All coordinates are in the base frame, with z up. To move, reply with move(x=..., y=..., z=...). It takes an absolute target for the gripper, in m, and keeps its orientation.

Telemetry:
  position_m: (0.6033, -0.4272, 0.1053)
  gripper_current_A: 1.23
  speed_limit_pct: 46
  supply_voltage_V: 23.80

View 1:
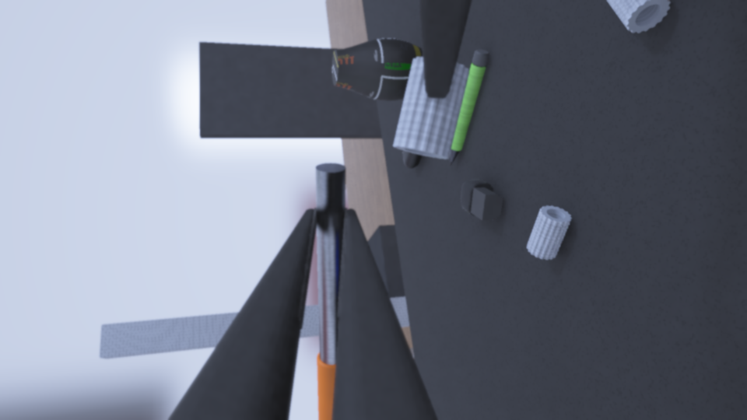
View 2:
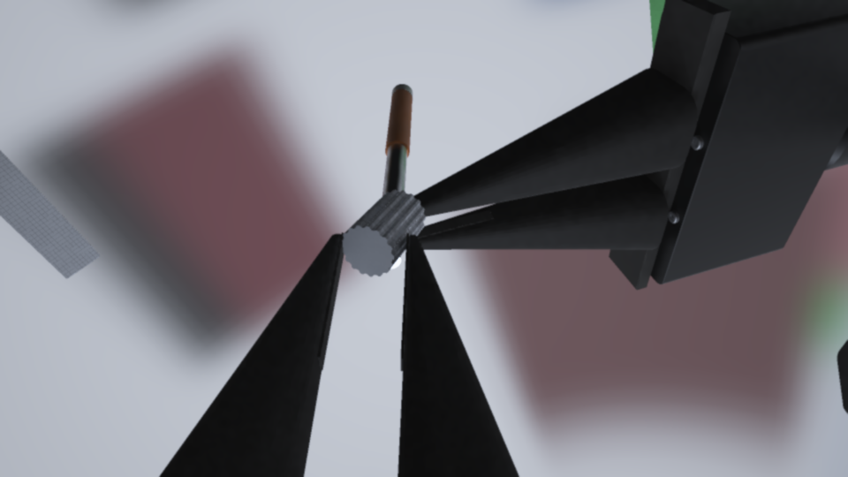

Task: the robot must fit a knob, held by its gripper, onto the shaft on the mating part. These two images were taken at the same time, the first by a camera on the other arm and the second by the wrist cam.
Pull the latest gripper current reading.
1.23 A
